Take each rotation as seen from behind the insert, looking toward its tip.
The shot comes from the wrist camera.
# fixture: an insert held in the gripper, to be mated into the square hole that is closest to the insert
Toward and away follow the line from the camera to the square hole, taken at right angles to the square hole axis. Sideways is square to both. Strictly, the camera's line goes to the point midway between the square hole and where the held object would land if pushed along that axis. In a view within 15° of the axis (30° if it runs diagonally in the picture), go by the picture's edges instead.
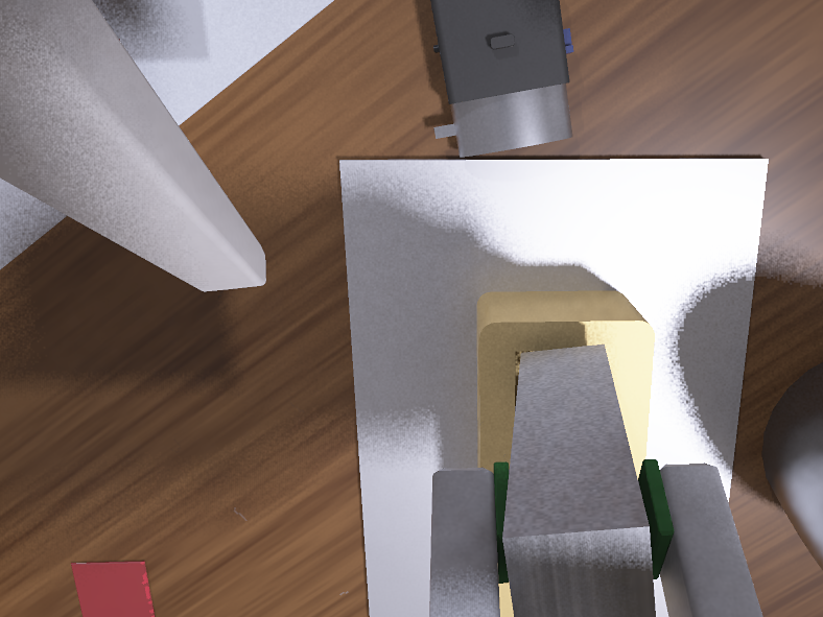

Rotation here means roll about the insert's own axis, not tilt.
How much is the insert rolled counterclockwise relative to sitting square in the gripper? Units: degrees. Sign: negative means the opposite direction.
8

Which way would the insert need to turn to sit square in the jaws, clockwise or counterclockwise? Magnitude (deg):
clockwise, 8 degrees
